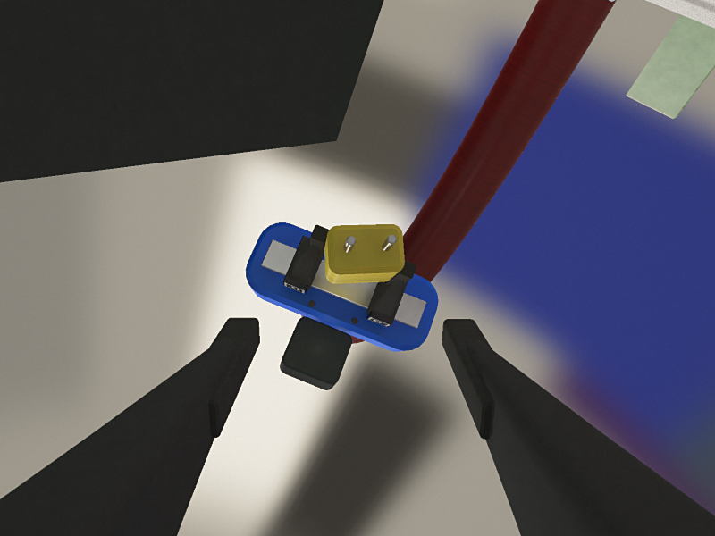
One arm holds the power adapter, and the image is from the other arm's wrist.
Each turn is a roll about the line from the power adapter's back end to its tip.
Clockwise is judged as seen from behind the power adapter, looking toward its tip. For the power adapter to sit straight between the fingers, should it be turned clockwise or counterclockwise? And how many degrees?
25 degrees counterclockwise

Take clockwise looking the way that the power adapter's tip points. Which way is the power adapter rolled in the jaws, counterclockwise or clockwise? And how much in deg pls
25 degrees clockwise

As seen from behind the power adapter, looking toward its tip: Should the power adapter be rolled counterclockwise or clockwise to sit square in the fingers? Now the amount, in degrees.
25 degrees counterclockwise

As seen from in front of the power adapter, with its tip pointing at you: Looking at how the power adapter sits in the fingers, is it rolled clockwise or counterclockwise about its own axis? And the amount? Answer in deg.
25 degrees counterclockwise
